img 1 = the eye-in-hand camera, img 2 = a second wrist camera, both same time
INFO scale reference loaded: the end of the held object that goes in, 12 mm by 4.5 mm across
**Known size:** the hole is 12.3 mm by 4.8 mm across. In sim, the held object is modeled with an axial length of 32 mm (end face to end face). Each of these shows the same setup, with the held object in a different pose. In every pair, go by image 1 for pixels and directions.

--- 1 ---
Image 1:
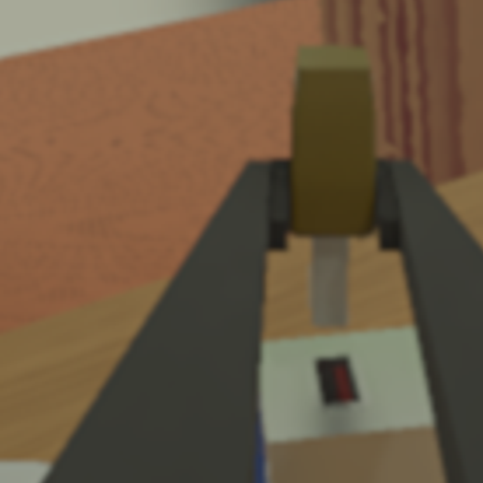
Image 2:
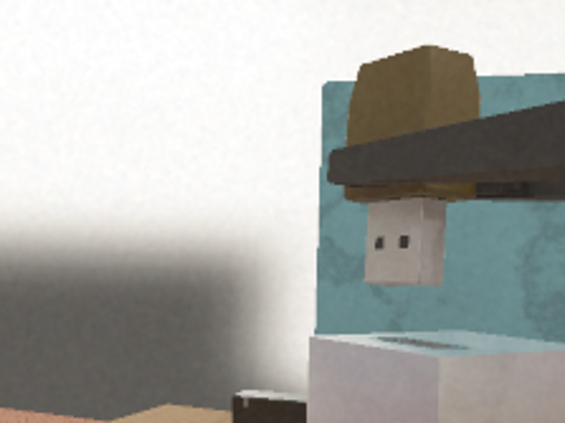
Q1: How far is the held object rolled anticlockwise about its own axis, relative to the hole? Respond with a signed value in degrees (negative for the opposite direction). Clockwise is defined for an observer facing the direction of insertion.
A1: -5
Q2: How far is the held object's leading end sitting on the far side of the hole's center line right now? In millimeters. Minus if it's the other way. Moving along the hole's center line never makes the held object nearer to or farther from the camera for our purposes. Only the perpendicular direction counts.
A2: +3.5
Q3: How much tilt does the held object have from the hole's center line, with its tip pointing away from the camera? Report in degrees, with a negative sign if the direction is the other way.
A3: -4
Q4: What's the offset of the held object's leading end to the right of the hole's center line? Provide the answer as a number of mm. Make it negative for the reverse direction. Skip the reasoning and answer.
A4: -0.4
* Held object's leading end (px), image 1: (328, 308)
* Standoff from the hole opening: 7.9 mm

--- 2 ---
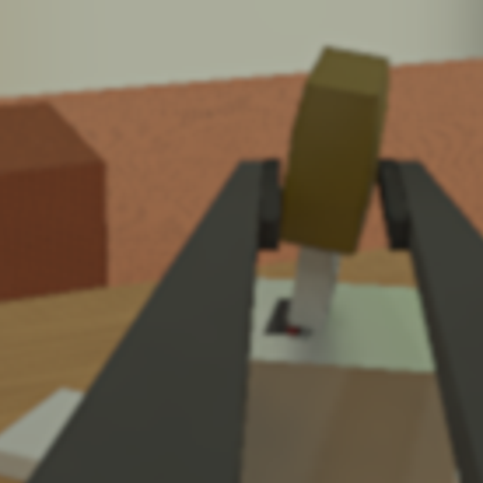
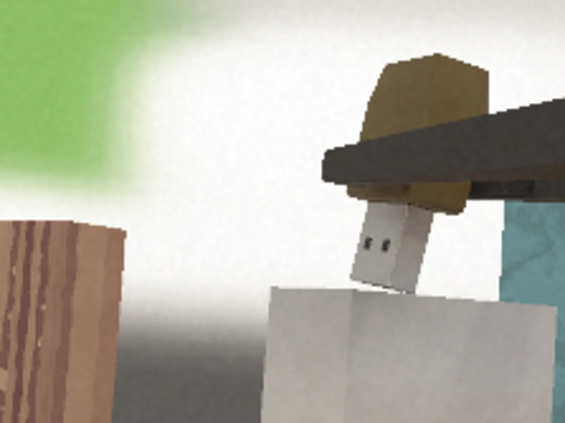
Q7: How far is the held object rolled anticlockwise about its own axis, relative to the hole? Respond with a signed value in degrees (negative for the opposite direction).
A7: -1
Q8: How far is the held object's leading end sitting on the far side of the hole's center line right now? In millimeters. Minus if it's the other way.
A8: +1.2
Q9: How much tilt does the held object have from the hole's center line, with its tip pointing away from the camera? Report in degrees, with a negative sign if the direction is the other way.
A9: +7
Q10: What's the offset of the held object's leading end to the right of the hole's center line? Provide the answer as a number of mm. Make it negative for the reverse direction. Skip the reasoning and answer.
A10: +3.1
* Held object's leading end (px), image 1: (312, 306)
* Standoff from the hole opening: 1.0 mm
